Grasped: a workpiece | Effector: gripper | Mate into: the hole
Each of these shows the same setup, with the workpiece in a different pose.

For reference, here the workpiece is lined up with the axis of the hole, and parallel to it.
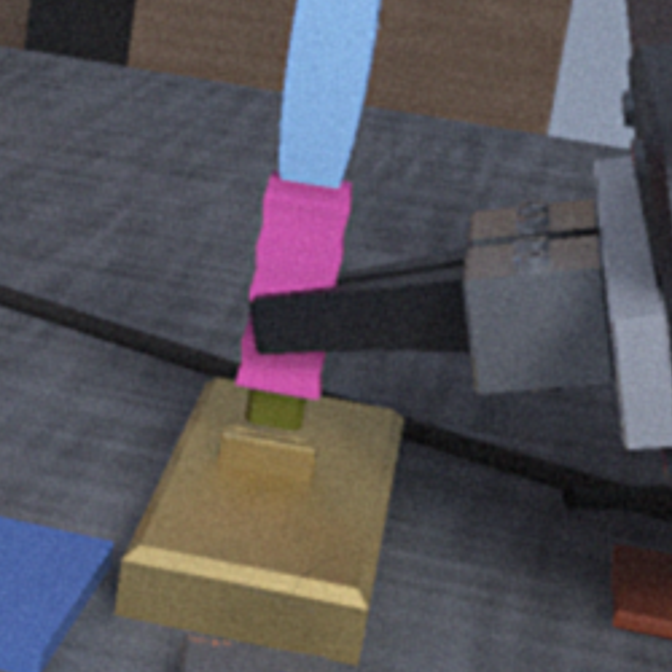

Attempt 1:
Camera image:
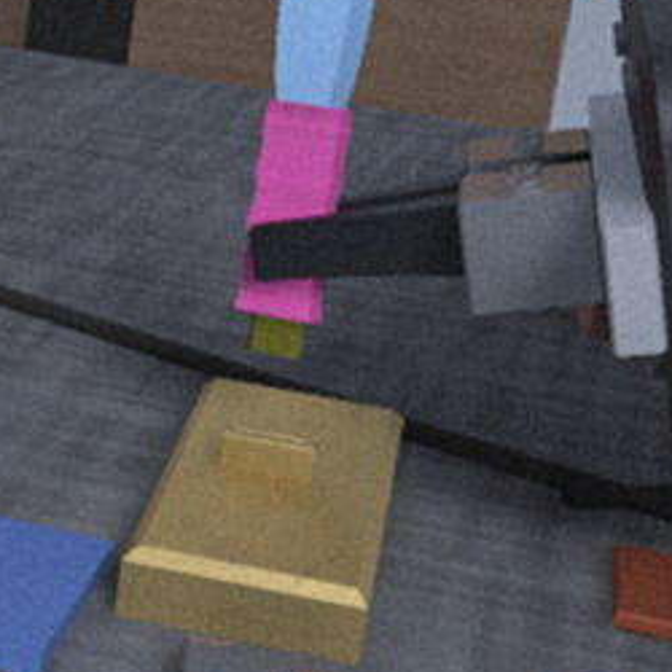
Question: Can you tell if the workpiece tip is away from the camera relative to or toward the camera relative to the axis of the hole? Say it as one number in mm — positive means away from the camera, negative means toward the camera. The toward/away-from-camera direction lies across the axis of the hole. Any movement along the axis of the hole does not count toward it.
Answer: 7.3

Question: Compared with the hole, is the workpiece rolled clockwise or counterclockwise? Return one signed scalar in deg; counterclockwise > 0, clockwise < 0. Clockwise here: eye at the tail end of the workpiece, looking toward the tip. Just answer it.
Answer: -20

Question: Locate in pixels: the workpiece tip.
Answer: (271, 353)

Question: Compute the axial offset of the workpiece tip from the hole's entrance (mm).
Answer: 9.5

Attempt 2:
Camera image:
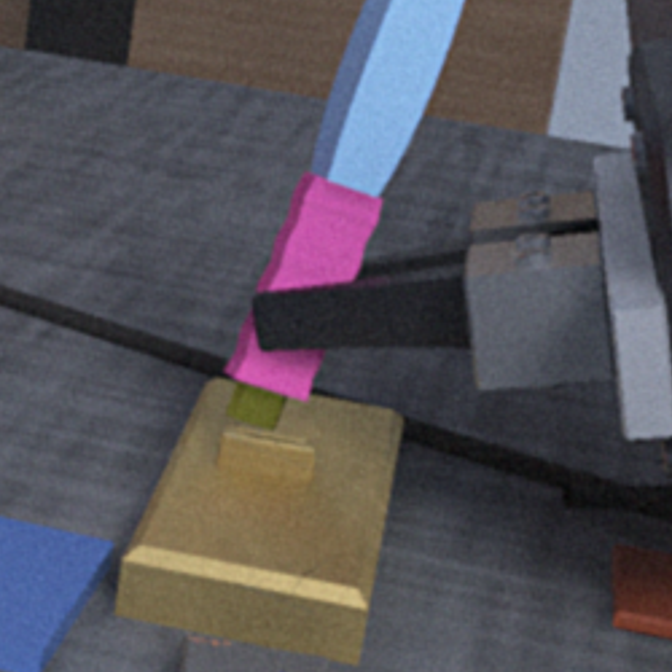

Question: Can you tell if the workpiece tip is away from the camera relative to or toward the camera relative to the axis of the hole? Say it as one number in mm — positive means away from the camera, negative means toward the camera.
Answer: 0.4

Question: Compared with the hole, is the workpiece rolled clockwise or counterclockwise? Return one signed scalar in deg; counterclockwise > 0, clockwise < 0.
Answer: 27

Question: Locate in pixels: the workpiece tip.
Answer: (251, 423)

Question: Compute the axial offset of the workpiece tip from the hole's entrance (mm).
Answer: 1.2

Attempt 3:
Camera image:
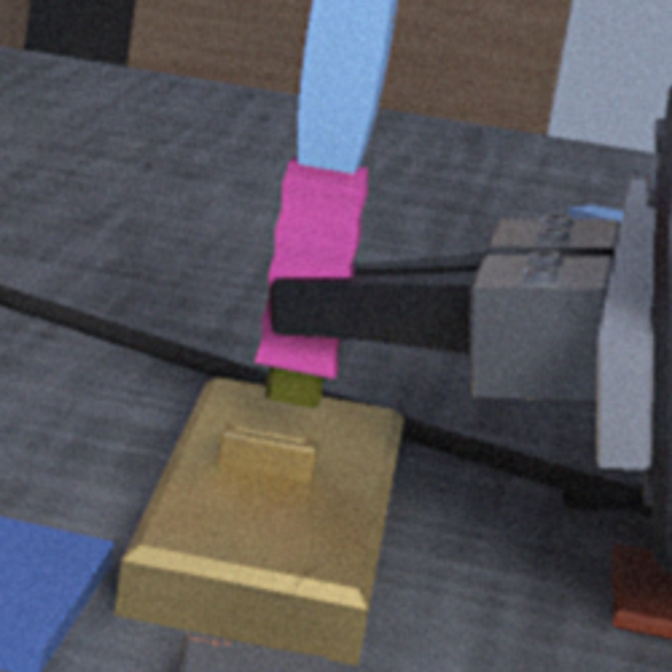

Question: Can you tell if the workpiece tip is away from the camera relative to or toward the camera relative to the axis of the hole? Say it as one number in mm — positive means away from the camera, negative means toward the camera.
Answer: 12.7

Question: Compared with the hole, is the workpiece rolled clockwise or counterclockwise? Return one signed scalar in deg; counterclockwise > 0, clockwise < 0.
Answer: -4

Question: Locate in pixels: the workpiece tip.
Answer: (291, 403)

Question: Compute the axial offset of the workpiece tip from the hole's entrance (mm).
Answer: 1.1

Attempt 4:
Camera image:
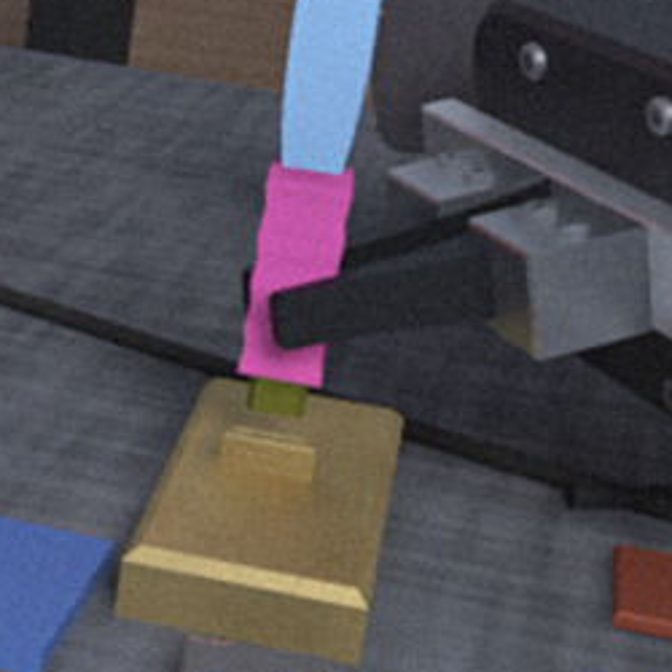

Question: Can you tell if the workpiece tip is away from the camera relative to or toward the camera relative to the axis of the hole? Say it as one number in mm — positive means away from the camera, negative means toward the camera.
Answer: 0.2

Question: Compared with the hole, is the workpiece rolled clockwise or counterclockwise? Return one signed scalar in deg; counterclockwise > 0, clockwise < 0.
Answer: 0

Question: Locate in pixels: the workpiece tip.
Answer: (274, 413)

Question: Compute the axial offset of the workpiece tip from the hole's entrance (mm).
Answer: 3.3

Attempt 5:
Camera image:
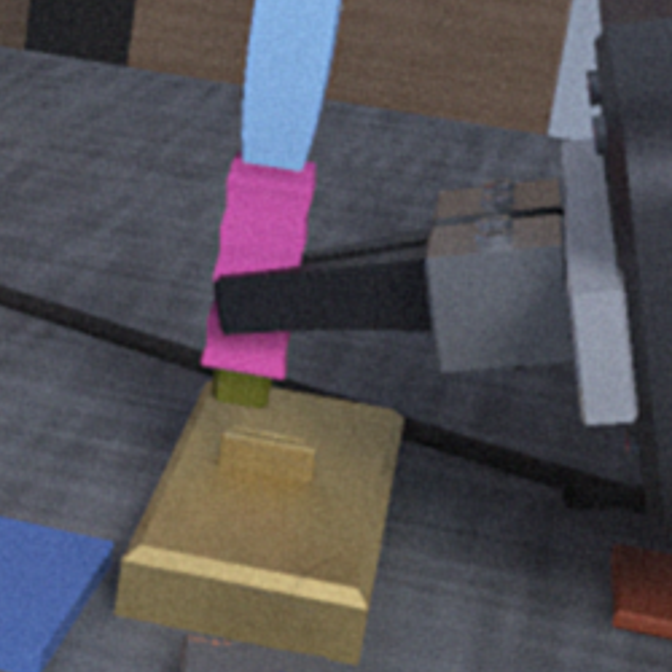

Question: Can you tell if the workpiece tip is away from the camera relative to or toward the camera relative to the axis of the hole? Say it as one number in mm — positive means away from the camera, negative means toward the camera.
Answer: 0.4

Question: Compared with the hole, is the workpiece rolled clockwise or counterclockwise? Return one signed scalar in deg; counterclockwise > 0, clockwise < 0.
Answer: 0

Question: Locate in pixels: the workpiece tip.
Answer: (238, 403)

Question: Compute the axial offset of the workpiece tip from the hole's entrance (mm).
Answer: 3.8

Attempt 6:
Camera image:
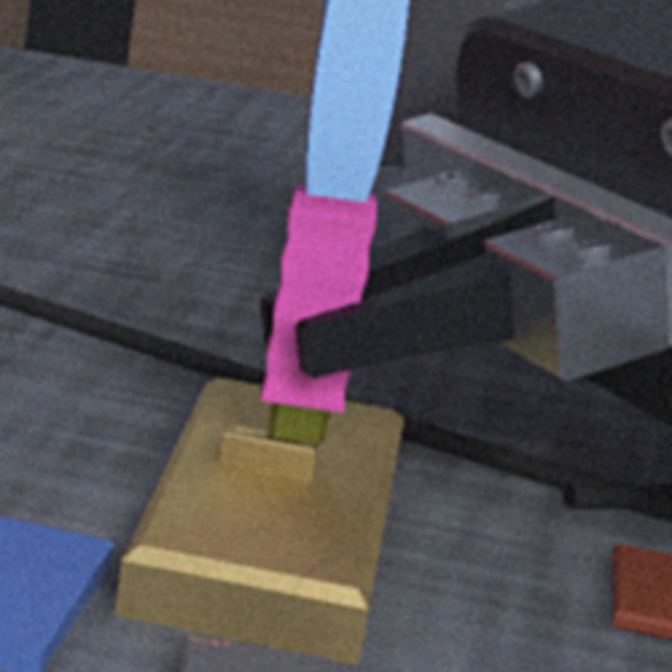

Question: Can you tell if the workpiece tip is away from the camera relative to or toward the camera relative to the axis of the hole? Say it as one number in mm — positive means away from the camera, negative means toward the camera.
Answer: -0.2

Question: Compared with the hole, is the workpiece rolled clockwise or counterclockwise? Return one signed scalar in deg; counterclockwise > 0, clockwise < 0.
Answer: 7

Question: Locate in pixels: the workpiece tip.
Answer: (295, 439)

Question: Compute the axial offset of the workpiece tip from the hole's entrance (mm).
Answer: 0.2

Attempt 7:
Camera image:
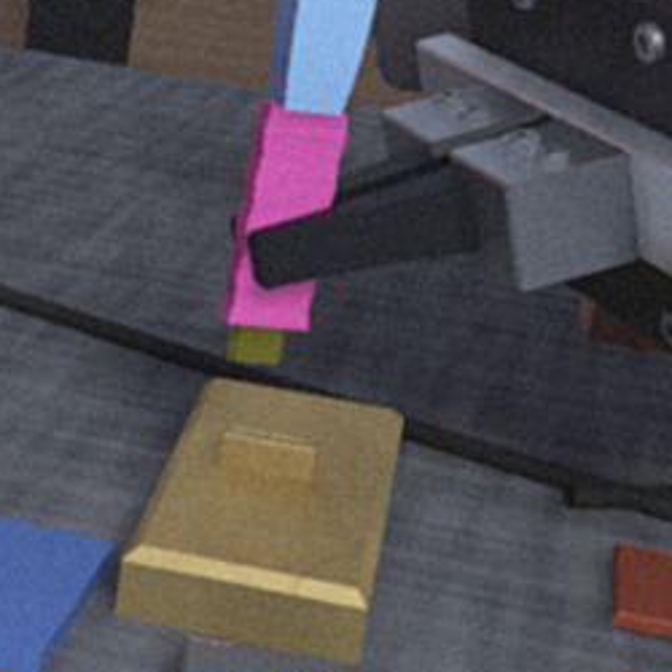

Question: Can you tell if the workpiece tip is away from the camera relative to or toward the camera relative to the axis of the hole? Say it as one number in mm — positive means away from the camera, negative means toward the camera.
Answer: -4.4

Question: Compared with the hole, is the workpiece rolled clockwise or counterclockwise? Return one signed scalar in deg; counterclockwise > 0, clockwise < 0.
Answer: 26

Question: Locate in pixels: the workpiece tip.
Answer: (255, 361)

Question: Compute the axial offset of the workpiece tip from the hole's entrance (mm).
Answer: 11.6
